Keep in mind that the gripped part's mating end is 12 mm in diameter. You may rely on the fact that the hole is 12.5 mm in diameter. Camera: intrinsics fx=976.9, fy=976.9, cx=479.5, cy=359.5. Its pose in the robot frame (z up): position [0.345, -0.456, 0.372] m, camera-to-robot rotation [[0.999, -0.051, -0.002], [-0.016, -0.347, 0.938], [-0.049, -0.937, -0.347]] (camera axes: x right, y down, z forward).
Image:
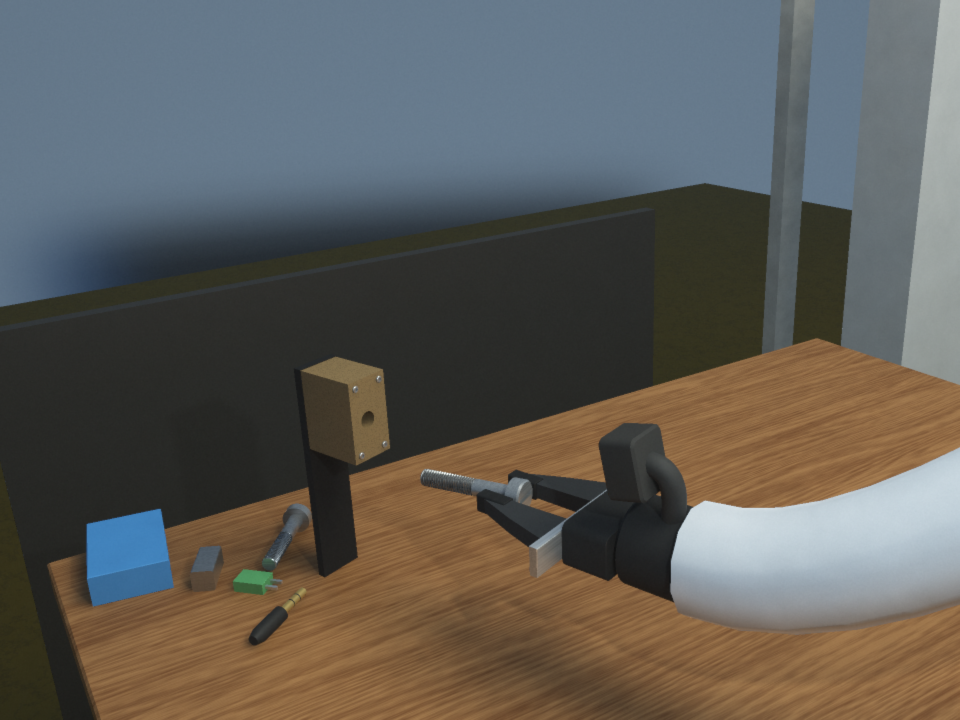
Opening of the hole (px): [367, 419]
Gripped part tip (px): [424, 477]
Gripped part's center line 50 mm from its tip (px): [489, 490]
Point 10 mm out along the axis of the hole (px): [377, 422]
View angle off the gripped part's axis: 59°
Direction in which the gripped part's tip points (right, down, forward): [-0.87, -0.11, 0.48]
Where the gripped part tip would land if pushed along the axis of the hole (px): [371, 458]
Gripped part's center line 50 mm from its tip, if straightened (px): [481, 497]
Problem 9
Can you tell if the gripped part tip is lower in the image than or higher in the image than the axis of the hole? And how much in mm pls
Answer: Lower, 25 mm
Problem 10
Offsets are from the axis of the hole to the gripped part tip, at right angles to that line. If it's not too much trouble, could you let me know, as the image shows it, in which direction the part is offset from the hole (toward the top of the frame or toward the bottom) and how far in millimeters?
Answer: Toward the bottom of the frame, 25 mm
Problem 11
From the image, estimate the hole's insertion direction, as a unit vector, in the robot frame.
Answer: [-0.76, 0.65, 0.00]
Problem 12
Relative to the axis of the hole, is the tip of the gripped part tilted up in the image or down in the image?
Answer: Down
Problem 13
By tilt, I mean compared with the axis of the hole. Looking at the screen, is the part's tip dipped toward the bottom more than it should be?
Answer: Yes
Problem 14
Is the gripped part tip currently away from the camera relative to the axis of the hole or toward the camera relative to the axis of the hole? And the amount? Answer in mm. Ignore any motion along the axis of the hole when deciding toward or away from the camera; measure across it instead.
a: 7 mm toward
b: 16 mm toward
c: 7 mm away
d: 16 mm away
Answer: d
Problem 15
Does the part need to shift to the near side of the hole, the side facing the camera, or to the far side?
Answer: near
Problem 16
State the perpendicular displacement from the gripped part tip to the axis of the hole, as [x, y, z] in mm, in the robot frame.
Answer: [0.3, 0.3, 29.9]
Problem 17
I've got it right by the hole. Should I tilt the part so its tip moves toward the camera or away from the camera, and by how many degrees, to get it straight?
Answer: Tip away from the camera, 8°
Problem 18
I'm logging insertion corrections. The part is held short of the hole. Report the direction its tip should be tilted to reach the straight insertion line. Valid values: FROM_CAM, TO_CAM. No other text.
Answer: FROM_CAM
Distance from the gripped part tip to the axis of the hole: 30 mm
